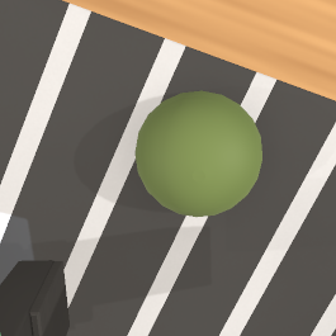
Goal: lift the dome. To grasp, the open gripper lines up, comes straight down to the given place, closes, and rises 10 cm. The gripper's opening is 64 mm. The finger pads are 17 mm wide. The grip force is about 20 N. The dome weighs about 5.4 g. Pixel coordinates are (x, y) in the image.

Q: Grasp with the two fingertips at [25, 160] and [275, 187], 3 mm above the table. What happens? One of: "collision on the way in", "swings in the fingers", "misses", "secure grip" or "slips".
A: secure grip
